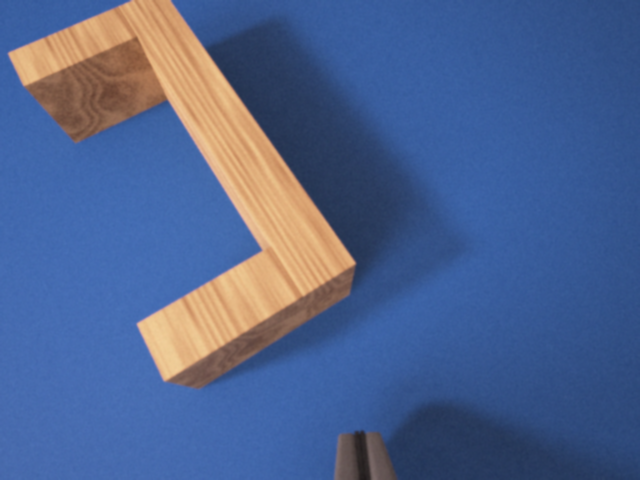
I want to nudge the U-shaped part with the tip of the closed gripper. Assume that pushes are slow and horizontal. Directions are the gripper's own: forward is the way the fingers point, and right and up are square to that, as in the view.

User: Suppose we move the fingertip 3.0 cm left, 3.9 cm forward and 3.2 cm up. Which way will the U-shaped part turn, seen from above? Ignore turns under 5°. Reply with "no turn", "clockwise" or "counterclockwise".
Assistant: no turn

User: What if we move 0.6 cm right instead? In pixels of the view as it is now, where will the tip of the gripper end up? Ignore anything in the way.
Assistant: [378, 448]

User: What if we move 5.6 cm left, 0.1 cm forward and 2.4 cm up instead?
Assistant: [150, 397]

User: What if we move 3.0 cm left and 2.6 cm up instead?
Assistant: [247, 393]
